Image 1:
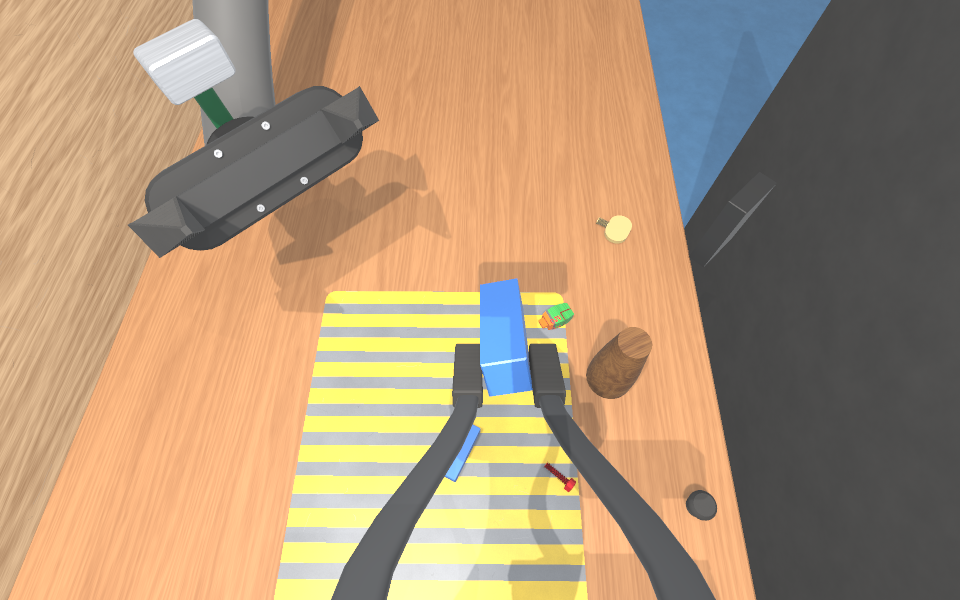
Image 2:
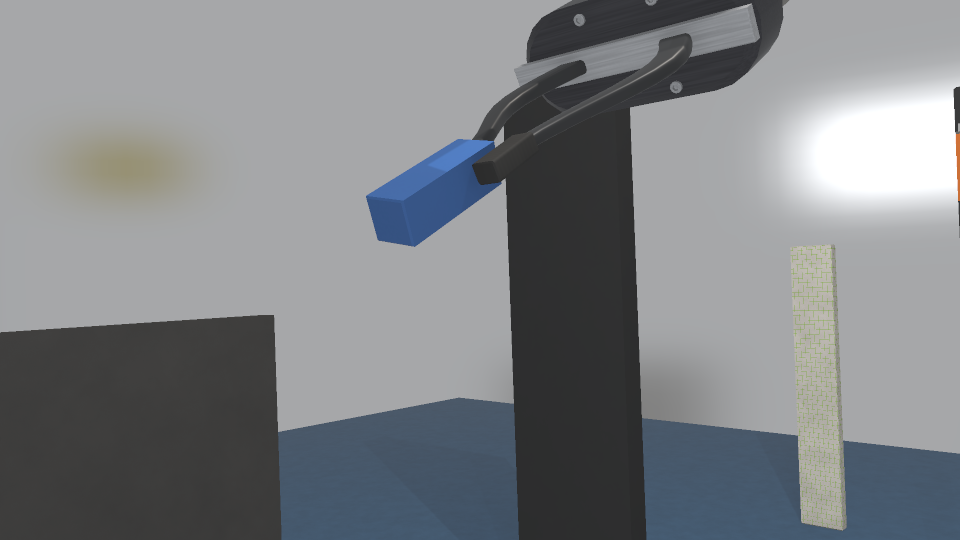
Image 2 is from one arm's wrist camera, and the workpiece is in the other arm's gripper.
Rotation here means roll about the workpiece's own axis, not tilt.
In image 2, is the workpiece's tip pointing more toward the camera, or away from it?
Toward
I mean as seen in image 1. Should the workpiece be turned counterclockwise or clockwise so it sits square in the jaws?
Clockwise
